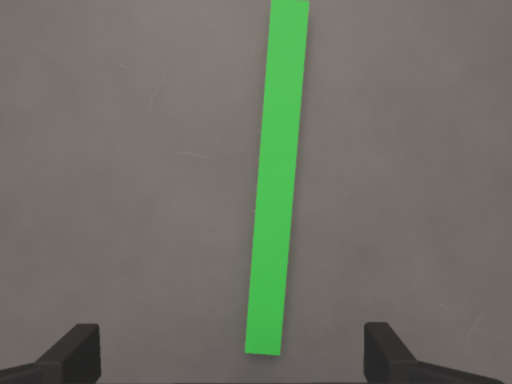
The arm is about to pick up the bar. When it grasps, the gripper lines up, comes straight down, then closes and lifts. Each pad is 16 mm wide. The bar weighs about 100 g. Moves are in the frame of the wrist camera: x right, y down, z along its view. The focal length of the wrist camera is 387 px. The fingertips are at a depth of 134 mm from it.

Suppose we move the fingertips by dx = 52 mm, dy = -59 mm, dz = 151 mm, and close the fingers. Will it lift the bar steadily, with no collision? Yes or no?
Yes
